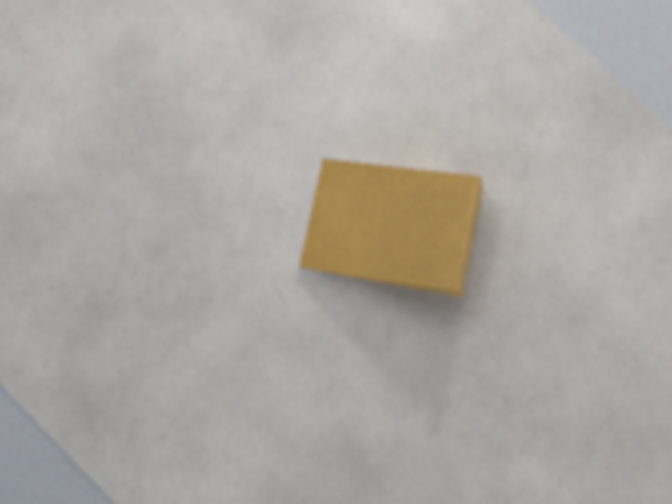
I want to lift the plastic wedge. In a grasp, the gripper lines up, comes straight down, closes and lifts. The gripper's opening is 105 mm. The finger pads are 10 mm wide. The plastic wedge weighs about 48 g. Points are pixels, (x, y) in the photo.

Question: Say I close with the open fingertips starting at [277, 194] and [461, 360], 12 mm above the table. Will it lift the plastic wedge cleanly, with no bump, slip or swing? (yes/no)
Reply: no
